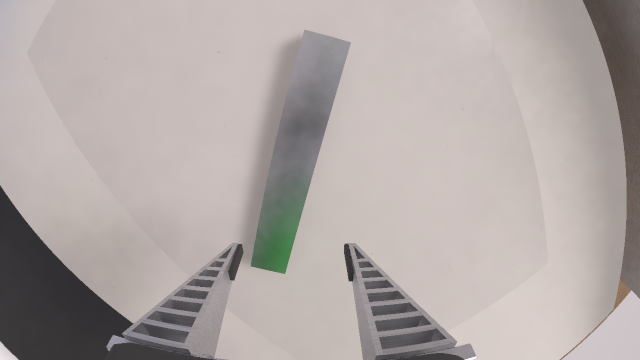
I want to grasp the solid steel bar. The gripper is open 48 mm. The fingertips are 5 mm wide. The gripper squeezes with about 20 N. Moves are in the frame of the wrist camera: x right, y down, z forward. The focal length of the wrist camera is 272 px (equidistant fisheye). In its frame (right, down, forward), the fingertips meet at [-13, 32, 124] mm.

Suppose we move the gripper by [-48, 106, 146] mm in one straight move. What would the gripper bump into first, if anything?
Nothing

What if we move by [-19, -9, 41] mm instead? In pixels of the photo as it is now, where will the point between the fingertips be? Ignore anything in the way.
[269, 216]

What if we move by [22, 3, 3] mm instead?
[339, 253]

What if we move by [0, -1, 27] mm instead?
[297, 234]

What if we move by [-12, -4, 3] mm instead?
[269, 237]

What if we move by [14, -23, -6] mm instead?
[323, 201]

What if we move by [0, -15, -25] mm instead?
[286, 225]

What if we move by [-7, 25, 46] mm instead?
[289, 268]

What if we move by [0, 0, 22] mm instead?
[296, 238]
